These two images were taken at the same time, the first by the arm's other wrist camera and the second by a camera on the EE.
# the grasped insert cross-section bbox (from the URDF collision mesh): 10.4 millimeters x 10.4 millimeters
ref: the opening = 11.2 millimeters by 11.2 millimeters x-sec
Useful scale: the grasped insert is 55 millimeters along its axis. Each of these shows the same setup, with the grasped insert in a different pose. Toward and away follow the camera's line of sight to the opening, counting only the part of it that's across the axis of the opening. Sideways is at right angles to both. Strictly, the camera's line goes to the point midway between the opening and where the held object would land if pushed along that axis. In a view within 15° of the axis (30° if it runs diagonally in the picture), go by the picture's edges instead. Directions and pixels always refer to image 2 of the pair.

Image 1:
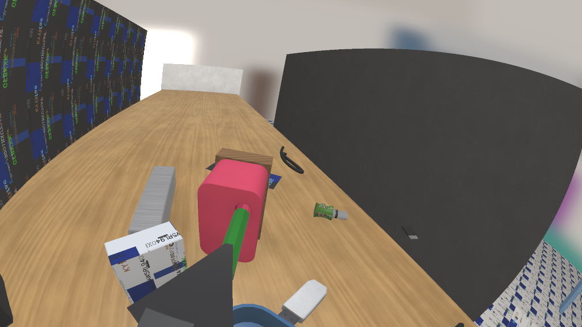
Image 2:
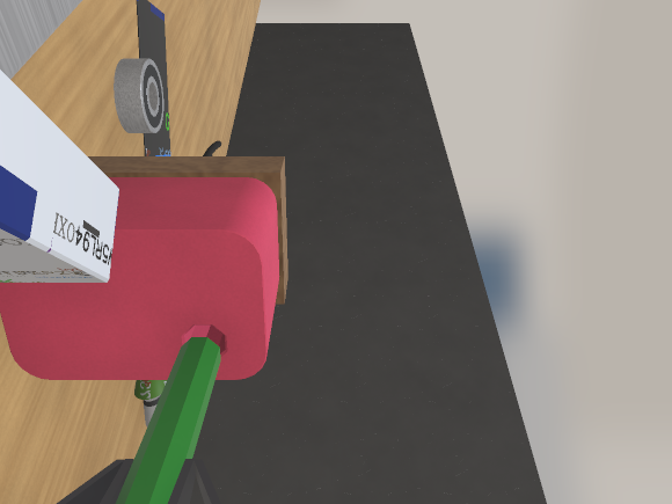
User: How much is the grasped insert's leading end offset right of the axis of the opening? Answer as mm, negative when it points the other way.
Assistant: 0

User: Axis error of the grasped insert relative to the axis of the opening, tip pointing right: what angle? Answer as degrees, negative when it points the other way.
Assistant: 0

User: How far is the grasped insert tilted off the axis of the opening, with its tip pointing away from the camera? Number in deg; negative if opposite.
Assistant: 0
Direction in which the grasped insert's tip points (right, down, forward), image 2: [0.00, -0.38, 0.92]
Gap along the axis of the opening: 4 mm

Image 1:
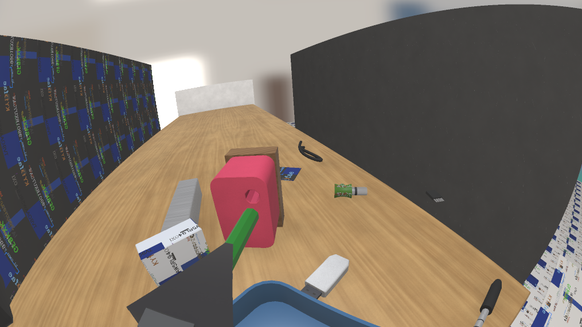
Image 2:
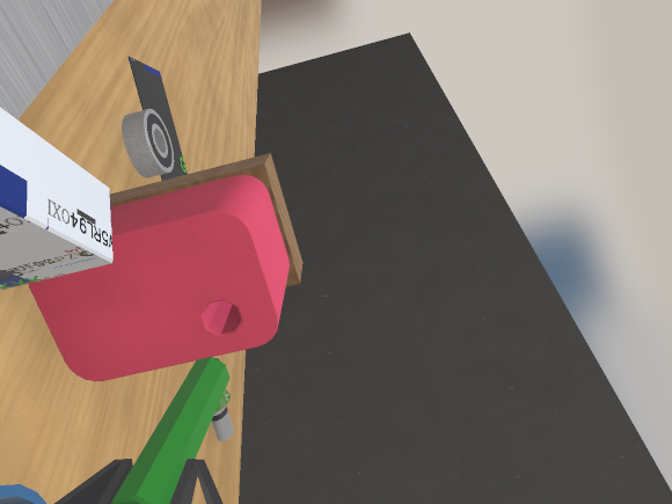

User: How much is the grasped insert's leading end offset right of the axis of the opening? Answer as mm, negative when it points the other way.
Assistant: 3

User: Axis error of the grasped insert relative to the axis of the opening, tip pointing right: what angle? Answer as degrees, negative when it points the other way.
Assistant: 4

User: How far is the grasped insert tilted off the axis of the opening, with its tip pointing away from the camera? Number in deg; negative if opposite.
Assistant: 5
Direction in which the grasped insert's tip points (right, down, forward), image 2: [0.04, -0.22, 0.97]
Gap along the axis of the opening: 23 mm

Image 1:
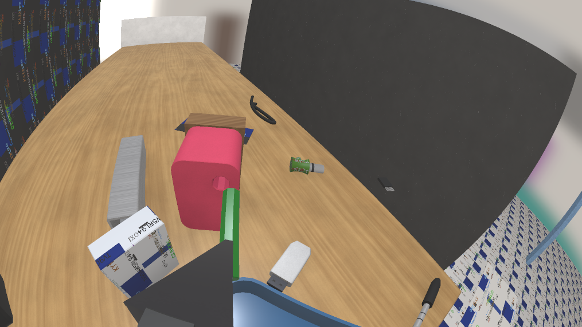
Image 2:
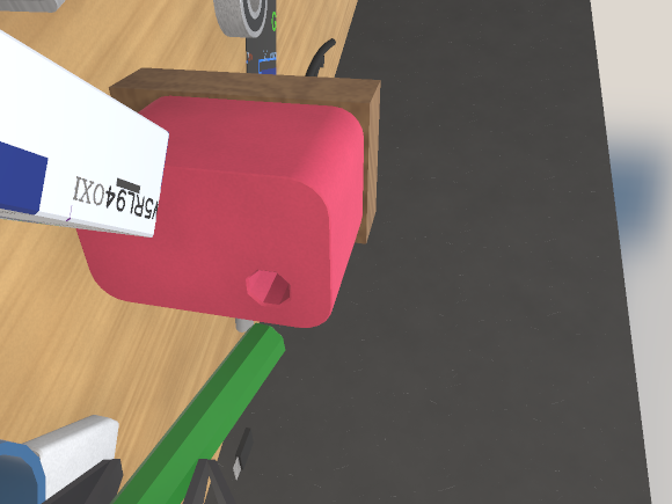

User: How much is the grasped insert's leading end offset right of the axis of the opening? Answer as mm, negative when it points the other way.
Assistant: 5

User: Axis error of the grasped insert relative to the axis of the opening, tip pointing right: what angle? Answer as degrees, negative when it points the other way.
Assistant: 10

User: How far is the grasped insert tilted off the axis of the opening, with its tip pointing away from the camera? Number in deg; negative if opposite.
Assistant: -5
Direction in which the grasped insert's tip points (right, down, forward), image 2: [0.41, -0.52, 0.75]
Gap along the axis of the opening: 10 mm

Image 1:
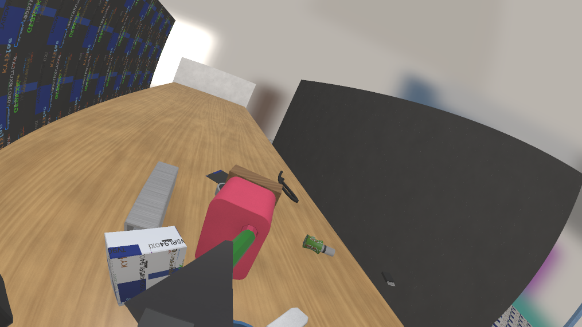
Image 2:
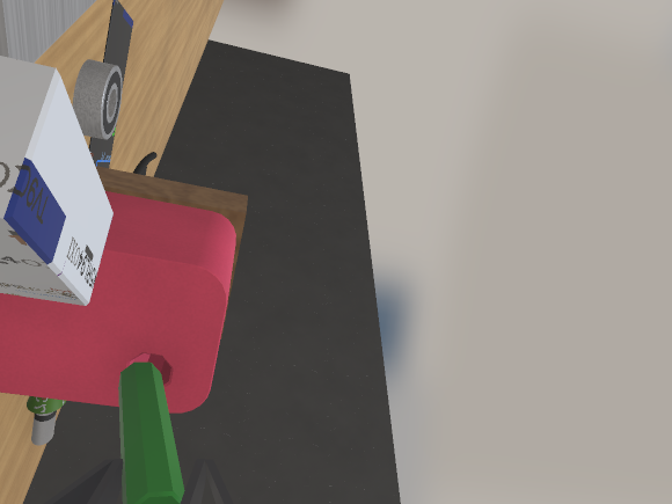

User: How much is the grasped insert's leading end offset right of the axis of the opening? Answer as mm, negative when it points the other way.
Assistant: -2

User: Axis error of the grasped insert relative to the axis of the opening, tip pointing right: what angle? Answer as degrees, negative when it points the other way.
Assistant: -12

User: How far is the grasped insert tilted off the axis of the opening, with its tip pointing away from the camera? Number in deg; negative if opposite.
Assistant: 12
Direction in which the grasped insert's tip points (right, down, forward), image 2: [-0.36, -0.21, 0.91]
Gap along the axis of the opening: 3 mm
